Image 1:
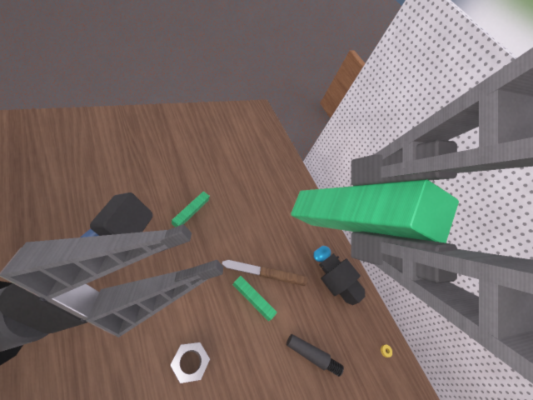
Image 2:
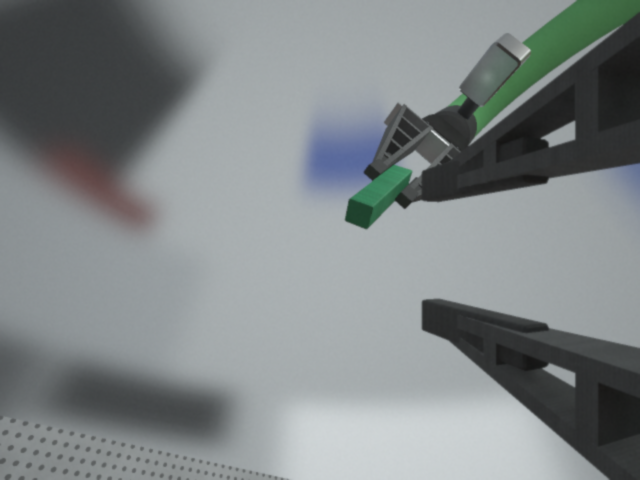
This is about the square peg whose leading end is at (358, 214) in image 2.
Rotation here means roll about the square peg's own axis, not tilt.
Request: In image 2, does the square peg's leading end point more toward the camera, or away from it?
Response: Toward

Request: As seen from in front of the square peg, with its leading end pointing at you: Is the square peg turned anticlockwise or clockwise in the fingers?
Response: Anticlockwise

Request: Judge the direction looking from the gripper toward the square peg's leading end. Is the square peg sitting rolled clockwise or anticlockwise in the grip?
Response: Clockwise

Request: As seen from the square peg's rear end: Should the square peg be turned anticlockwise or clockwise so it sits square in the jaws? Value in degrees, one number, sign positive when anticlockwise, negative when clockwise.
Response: +24

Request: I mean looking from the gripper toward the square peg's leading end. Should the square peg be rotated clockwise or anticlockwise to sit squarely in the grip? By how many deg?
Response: 24 deg anticlockwise

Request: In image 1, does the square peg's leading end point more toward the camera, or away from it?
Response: Away
